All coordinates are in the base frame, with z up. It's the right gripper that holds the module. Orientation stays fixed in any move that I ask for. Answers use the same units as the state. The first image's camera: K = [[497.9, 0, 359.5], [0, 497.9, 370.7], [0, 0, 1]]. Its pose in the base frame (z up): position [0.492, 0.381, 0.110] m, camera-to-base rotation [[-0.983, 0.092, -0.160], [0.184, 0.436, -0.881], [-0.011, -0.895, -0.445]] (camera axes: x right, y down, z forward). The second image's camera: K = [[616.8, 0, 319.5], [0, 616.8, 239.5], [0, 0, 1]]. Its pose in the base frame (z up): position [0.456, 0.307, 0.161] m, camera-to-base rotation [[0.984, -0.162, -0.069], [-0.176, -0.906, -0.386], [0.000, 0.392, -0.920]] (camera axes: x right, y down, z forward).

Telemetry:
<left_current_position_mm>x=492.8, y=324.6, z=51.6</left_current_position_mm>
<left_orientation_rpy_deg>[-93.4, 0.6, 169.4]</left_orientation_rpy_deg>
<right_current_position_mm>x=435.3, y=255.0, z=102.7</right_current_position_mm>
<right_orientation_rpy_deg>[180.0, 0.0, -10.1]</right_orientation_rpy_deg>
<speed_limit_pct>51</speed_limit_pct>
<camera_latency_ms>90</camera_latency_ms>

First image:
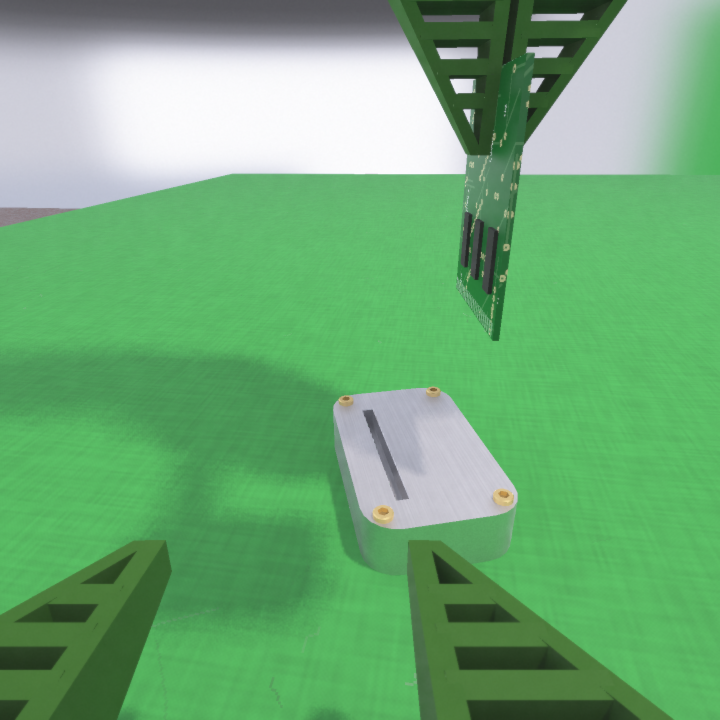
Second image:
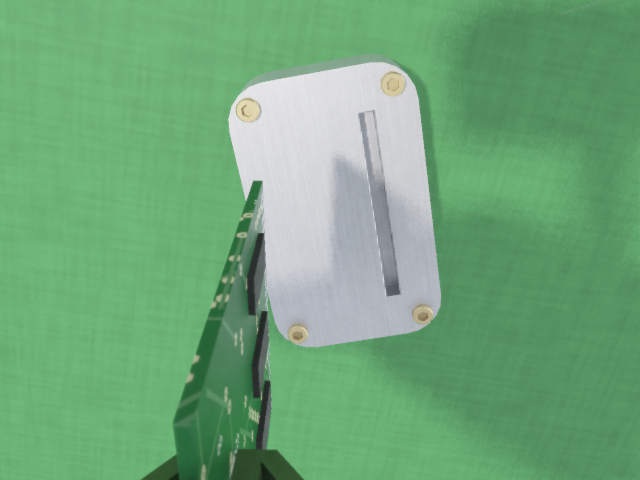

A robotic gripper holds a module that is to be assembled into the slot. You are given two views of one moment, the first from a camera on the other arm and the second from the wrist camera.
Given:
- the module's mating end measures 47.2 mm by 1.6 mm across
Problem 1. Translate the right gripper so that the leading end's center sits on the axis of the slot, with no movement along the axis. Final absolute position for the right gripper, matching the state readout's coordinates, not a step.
x=460.5, y=251.7, z=102.7
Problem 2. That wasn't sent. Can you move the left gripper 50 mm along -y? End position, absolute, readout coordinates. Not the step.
x=492.8, y=274.6, z=51.6
